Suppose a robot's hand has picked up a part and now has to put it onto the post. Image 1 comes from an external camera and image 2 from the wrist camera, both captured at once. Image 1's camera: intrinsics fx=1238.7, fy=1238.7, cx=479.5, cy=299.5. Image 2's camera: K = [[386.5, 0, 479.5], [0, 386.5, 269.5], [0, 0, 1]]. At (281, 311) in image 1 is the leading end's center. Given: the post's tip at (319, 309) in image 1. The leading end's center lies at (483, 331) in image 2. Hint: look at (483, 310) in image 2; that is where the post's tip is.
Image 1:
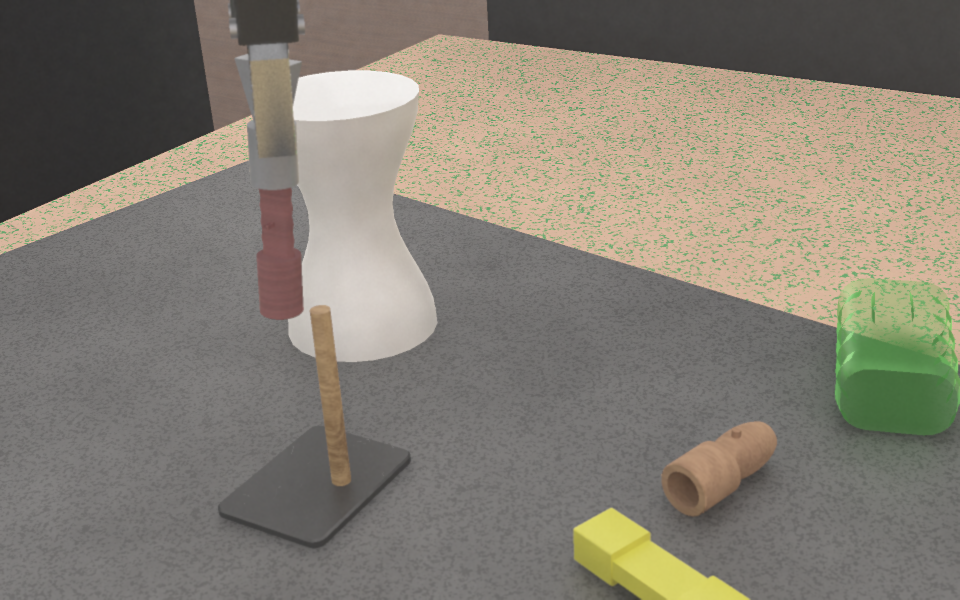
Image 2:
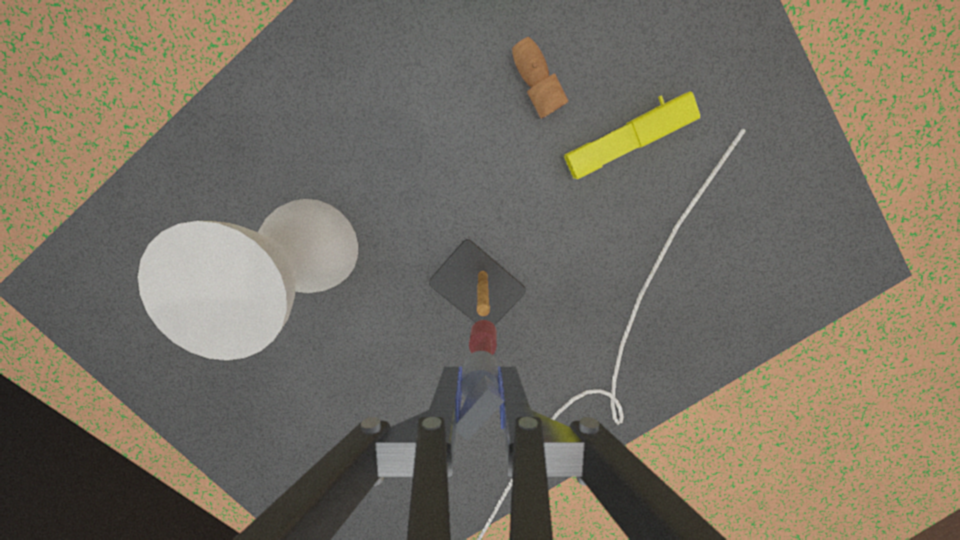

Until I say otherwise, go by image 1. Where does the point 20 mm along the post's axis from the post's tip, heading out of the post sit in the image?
(311, 242)

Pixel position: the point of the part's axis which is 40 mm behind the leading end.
(274, 170)

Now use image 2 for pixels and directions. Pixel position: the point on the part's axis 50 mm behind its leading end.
(480, 383)

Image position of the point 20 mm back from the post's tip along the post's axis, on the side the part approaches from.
(483, 328)

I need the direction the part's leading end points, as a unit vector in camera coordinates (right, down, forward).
[0.03, -0.19, 0.98]

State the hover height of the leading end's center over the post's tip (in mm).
1.2 mm

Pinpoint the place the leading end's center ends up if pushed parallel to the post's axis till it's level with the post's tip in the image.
(483, 330)

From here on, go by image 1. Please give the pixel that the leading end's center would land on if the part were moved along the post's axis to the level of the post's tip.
(282, 315)

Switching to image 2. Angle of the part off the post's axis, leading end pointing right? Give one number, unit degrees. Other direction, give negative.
2

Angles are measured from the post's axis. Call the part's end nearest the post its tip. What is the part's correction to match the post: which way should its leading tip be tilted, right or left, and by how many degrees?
Left, 2 degrees

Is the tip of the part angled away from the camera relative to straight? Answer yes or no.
yes

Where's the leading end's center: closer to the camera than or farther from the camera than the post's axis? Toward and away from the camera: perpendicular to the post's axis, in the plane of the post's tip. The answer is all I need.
farther

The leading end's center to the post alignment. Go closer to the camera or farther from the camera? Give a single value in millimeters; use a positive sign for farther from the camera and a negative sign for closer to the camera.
-10.2
